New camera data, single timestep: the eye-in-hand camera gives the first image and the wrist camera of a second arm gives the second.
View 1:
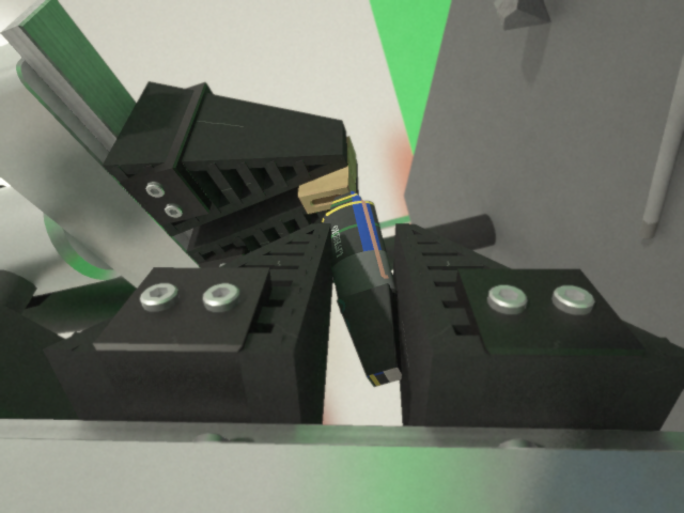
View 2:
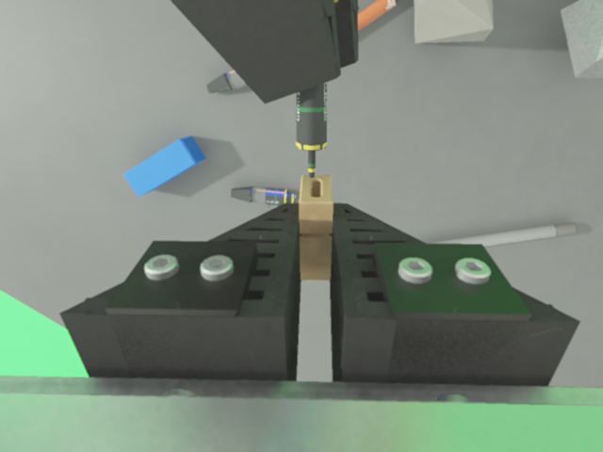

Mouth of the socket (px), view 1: (326, 200)
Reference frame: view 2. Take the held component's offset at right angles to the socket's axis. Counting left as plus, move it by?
-1.1 mm
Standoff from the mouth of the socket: 0.7 mm
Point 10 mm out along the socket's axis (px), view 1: (324, 226)
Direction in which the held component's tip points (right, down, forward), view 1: [-0.15, -0.74, 0.65]
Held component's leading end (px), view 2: (311, 175)
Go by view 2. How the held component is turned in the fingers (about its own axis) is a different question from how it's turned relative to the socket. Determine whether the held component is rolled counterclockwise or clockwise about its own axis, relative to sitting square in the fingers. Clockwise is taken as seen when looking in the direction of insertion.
Counterclockwise
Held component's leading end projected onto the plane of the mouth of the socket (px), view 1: (344, 193)
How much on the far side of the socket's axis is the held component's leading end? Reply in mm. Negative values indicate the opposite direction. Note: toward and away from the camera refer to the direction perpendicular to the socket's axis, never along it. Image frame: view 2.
5.6
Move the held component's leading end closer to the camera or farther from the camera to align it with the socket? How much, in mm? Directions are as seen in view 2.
5.6 mm closer
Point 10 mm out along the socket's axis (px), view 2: (316, 147)
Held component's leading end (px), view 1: (344, 195)
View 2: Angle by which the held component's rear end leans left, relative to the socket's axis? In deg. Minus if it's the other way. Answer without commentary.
0
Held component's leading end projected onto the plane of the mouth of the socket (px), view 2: (311, 177)
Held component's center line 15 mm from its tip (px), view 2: (311, 113)
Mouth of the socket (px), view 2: (316, 187)
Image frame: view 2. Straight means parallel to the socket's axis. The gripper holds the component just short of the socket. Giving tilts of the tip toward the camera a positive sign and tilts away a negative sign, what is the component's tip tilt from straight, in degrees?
+11°
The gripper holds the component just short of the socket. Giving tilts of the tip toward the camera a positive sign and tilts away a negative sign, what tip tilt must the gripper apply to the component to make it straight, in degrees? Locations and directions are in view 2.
-11°
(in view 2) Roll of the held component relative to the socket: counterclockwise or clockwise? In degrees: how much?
1° counterclockwise
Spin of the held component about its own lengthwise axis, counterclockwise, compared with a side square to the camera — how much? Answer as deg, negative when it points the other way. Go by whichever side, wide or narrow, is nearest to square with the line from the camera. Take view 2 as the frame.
0
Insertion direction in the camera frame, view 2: [0.01, 0.84, 0.54]
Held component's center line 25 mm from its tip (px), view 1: (359, 261)
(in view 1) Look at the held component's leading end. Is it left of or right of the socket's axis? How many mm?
4.8 mm right
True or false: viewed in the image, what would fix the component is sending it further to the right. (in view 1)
False
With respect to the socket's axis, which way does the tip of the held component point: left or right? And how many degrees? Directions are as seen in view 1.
10° left
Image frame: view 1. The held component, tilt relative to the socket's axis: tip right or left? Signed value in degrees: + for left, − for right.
10
